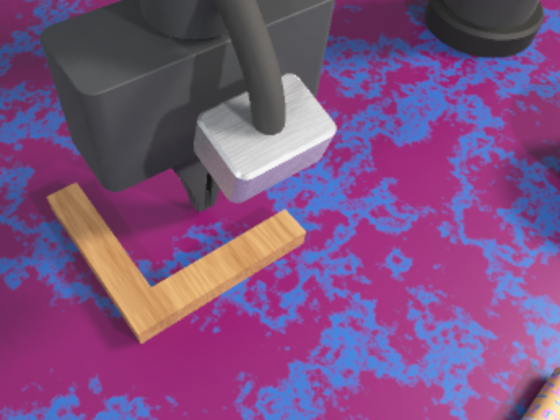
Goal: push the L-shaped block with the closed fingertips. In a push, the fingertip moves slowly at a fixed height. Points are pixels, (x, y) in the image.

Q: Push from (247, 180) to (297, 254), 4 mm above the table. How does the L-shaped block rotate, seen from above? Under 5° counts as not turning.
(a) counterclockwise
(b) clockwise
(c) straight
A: b
